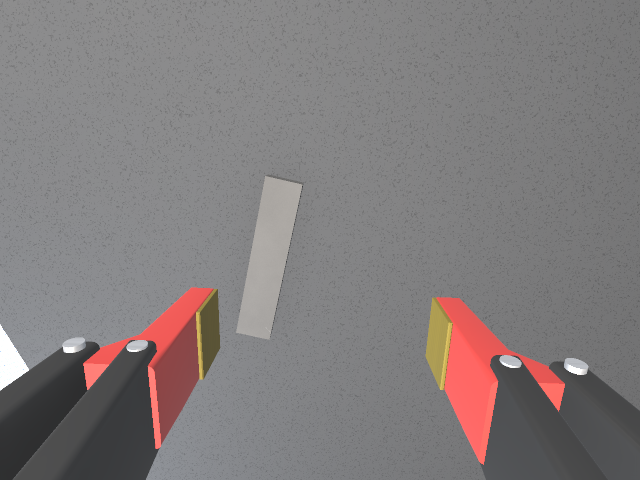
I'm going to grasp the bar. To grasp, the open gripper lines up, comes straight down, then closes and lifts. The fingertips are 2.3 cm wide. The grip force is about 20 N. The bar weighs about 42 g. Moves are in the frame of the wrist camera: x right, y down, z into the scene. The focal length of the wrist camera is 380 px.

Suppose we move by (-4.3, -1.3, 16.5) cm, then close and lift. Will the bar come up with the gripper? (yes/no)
yes
